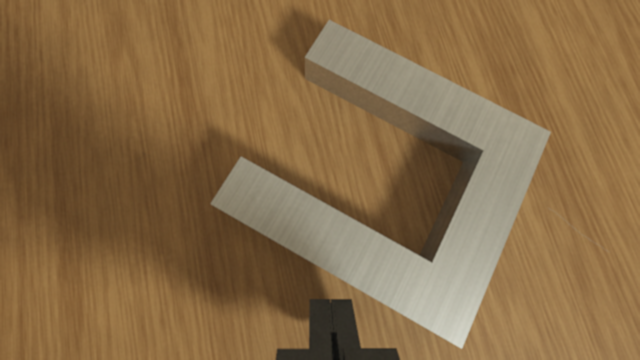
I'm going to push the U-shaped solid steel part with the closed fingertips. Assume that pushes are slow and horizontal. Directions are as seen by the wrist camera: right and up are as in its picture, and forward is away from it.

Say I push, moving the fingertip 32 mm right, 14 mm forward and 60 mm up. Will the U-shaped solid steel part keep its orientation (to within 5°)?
Yes
